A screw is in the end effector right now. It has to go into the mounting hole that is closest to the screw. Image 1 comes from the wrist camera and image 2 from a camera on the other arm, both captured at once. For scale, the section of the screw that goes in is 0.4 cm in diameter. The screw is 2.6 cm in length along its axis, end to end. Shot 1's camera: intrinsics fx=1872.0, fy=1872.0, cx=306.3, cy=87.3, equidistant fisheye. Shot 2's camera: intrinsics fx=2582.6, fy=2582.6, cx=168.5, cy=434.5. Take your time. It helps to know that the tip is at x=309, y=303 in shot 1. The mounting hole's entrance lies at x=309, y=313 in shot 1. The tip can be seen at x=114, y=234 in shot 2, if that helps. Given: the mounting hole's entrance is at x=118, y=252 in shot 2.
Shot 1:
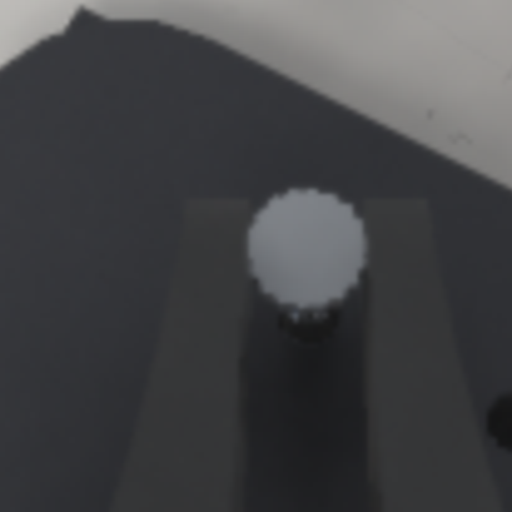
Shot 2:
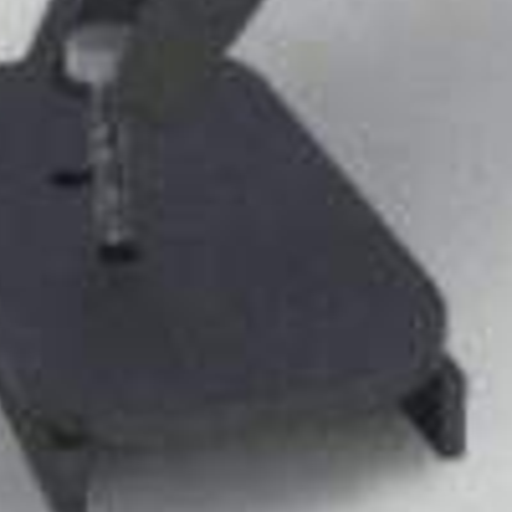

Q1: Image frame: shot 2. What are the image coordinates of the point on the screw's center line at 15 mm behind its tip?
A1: x=110, y=122
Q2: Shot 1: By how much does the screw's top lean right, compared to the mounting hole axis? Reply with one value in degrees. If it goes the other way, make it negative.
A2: 0
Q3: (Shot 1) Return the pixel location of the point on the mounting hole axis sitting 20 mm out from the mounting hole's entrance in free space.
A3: x=305, y=272
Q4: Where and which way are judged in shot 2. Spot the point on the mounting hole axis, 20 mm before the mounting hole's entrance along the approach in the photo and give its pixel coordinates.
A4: x=112, y=104
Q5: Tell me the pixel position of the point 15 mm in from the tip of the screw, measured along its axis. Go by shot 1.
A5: x=307, y=273
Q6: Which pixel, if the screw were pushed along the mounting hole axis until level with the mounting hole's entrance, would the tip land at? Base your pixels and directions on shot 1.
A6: x=309, y=308
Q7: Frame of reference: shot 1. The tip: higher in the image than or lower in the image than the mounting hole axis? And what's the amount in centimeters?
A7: higher, 0.05 cm
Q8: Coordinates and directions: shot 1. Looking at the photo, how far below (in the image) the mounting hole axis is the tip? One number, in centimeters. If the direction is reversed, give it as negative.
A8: -0.05
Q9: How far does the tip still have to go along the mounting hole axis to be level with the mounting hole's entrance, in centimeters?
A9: 0.28 cm
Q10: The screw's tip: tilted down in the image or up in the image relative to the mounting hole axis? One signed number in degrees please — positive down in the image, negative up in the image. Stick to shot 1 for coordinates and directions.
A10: 0
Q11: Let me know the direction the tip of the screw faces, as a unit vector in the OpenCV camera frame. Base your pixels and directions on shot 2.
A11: [0.02, 0.85, 0.52]
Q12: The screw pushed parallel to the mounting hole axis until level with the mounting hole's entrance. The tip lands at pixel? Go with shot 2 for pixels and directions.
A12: x=114, y=254
